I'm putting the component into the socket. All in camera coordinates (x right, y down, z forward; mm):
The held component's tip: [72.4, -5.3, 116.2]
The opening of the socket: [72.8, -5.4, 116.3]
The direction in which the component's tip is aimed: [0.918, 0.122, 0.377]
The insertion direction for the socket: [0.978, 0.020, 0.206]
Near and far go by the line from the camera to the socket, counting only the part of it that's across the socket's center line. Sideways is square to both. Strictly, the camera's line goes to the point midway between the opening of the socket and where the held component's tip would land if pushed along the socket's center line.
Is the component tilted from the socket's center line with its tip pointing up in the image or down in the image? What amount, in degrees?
down, 7°

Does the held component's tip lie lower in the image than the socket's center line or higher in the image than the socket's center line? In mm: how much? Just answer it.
lower, 0.1 mm

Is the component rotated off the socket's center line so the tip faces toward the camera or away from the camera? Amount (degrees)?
away, 10°
